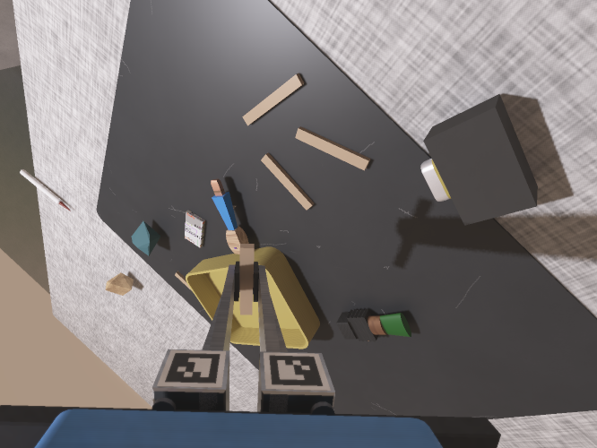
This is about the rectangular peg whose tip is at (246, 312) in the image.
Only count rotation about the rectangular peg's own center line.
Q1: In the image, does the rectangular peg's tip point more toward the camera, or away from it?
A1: Away

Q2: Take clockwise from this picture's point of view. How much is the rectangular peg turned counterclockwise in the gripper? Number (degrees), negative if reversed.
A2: 0.0
